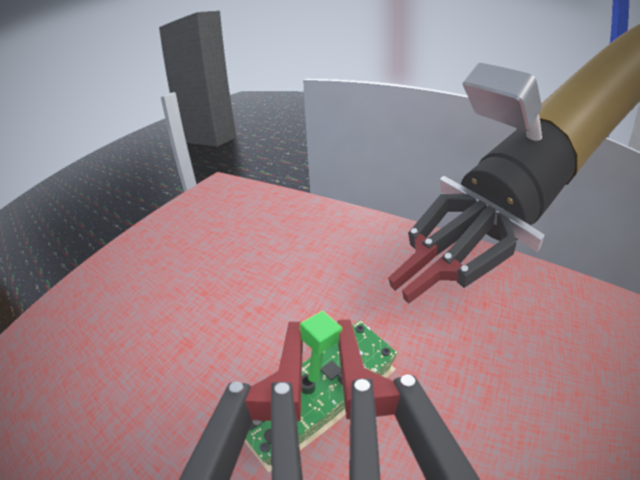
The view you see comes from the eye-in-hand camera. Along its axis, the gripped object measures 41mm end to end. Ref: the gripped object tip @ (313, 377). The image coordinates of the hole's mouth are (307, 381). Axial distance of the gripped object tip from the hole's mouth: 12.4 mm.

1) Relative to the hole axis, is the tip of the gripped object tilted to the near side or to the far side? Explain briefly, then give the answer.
If it were straight, the gripped object would be seen about 22° from end-on
It's seen about 31° from end-on
Its back end leans 31 - 22 = 9° to the far side, so its tip points to the near side
So: Near side

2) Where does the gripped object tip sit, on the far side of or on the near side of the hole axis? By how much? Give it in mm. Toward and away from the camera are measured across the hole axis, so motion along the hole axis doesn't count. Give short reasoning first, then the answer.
Tip at (313, 377), hole at (307, 381)
Gap along the axis ≈ 12.4 mm
Pushed straight in, it lands at (313, 386)
Its miss has a component of 5.3 px to the near side
Scale that way ≈ 1.7 px/mm
Offset = 5.3 / 1.7 = 3.1 mm
So: Near side, 3.1 mm

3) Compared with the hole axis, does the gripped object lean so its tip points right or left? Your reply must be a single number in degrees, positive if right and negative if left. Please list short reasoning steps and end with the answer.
Tip at (313, 377)
30 mm back along its center line: (318, 341)
If it were straight, that would be at (313, 350)
The difference has a component of 6.2 px right
At about 2.41 px/mm, that's 6.2 / 2.41 = 2.6 mm
Its back end leans asin(2.6 / 30) = 5° that way, so its tip points left
So: -5

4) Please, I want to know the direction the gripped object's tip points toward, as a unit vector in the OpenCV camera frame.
[-0.09, 0.83, 0.54]

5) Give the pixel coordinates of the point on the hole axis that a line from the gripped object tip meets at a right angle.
(306, 372)
